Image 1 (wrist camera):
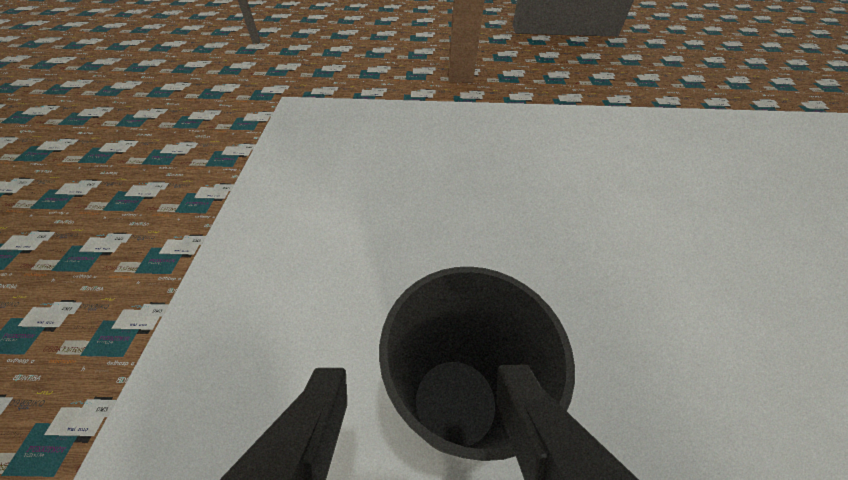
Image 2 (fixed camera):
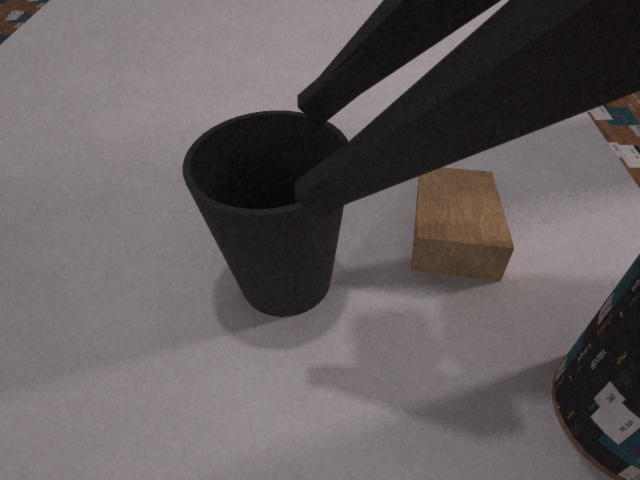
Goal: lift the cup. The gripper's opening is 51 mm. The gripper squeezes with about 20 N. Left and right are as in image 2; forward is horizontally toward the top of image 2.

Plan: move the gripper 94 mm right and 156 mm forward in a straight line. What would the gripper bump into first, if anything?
Nothing
